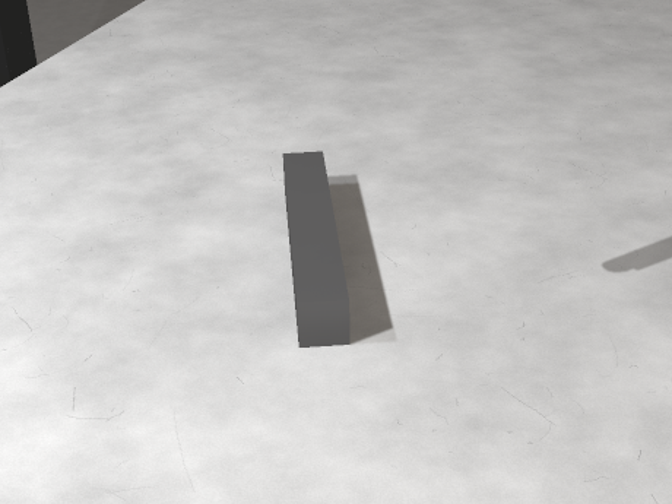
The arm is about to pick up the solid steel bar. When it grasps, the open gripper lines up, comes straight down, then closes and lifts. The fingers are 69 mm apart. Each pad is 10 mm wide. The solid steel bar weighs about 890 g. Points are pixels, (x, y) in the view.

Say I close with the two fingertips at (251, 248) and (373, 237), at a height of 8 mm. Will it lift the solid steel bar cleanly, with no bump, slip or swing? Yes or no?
Yes
